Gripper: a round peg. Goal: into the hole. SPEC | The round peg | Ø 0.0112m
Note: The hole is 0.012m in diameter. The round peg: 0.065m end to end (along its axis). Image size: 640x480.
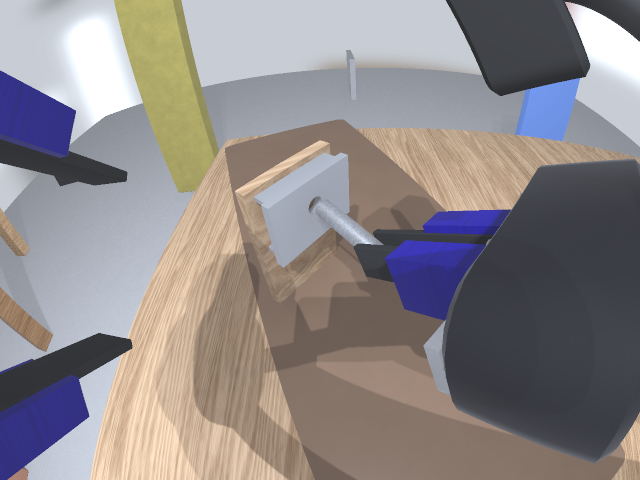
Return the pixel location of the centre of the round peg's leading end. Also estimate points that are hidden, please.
[322, 207]
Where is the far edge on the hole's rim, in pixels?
[320, 207]
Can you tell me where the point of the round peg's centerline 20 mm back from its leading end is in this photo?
[345, 226]
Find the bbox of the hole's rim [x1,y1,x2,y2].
[308, 196, 321, 214]
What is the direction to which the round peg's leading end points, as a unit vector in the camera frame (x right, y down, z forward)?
[-0.66, -0.60, 0.46]
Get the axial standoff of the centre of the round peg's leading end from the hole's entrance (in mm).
5.9
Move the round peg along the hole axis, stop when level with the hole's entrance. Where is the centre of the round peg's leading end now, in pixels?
[315, 203]
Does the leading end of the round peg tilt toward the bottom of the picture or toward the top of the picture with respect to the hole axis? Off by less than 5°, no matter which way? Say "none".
Up
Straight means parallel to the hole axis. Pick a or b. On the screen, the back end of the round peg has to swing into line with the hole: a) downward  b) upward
b
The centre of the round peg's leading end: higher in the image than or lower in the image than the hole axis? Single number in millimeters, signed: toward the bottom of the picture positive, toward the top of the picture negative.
-0.9
